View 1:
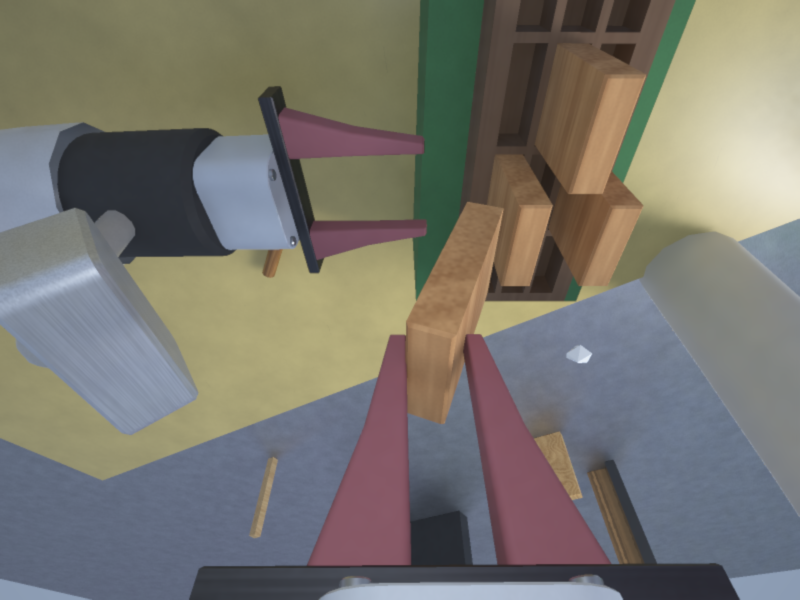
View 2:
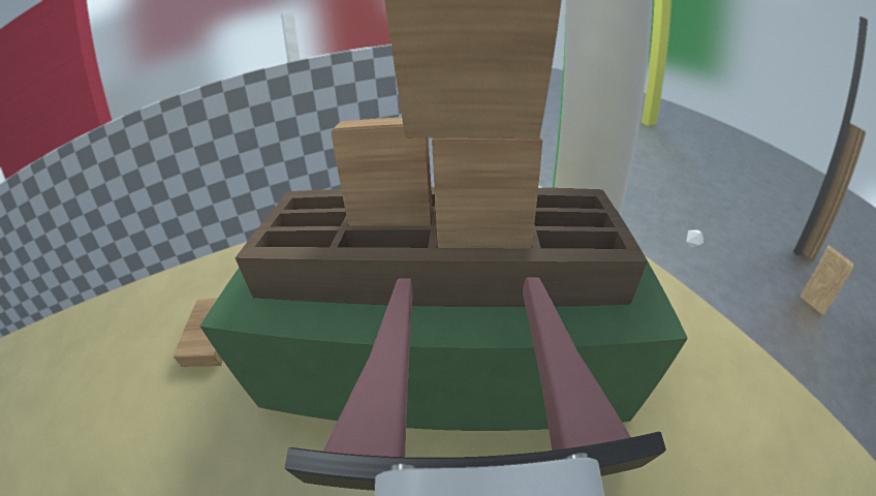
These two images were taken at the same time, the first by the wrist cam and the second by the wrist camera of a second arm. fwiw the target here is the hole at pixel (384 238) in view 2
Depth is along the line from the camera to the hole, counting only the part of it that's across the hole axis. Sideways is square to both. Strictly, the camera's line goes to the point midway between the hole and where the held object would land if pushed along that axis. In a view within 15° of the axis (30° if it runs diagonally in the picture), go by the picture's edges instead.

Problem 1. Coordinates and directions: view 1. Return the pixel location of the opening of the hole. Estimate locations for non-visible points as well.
x=520, y=98
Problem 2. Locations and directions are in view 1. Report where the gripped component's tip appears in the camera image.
x=478, y=250
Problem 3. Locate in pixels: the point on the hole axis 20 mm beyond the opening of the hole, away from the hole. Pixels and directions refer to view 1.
x=532, y=114
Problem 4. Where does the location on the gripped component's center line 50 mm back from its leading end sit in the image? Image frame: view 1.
x=440, y=344
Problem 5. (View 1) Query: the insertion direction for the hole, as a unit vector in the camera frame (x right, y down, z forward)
[-0.01, -0.66, 0.75]
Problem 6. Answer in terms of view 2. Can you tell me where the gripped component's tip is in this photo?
x=472, y=126
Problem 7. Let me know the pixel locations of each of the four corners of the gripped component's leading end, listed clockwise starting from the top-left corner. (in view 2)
x=412, y=116, x=530, y=117, x=535, y=139, x=408, y=138
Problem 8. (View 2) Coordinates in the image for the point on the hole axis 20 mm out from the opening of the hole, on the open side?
x=377, y=198
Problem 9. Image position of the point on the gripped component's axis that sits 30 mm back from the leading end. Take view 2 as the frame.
x=472, y=34
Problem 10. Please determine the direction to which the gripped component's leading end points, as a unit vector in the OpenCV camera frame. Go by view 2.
[0.05, 0.54, 0.84]
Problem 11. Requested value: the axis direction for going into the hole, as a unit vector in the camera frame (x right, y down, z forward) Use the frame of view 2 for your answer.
[0.04, 0.81, 0.59]
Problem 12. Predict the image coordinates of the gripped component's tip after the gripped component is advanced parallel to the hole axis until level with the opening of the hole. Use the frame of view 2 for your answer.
x=471, y=270
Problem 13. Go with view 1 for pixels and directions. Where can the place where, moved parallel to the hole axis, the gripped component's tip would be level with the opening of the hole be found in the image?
x=460, y=183
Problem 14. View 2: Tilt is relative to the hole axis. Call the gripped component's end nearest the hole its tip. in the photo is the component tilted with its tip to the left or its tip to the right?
right
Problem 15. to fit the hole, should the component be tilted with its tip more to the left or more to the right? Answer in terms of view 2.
left
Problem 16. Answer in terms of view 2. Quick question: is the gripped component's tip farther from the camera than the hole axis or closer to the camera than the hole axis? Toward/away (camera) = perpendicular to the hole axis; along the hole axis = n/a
Closer
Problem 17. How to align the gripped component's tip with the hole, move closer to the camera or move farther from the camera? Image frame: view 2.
Farther
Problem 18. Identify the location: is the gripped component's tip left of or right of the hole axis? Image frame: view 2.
Right
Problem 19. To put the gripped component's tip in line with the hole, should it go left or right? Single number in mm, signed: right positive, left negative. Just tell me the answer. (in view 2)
-34.1
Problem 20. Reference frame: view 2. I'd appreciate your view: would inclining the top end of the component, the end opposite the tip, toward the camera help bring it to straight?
No
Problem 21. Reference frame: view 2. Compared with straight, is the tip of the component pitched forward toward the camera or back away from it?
The tip is pitched back away from the camera.
